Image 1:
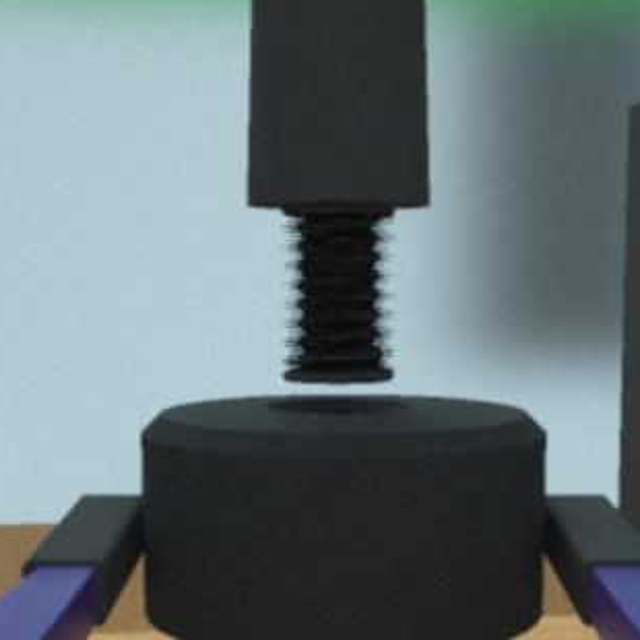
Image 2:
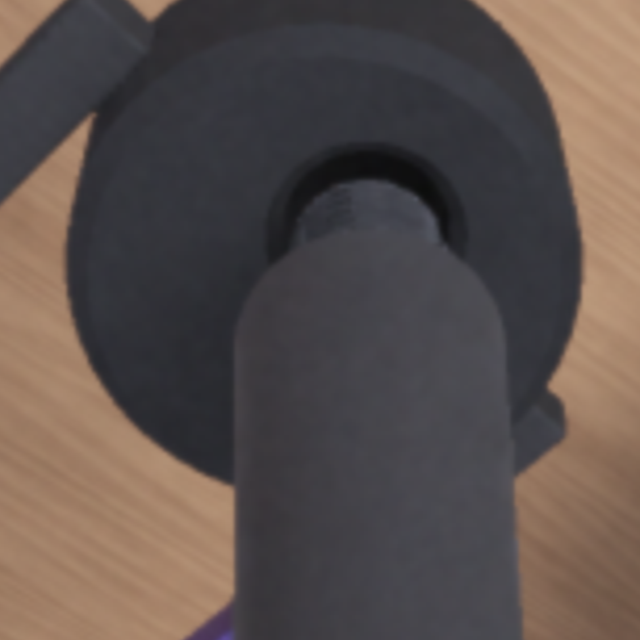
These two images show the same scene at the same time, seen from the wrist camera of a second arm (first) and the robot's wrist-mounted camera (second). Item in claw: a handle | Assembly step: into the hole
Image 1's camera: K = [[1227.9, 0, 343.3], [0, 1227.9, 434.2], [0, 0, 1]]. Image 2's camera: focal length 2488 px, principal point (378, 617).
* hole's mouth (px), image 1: (338, 405)
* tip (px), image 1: (338, 380)
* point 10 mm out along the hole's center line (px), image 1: (338, 332)
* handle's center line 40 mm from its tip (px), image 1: (338, 78)
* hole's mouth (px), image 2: (366, 237)
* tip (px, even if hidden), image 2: (366, 251)
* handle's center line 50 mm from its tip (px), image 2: (373, 497)
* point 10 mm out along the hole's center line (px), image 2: (367, 278)
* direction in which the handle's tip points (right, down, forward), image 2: [-0.02, -0.53, 0.85]
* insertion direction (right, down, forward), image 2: [-0.02, -0.53, 0.85]
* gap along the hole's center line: 3.5 mm
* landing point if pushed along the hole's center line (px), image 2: (366, 237)
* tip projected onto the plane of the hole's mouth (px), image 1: (338, 405)

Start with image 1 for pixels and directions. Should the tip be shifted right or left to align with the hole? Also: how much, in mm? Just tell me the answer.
0.0 mm

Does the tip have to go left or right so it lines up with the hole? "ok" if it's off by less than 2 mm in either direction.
ok

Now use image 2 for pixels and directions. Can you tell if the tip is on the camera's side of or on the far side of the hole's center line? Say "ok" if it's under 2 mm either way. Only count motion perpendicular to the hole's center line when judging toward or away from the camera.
ok

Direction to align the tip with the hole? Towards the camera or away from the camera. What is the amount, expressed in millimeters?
0.0 mm
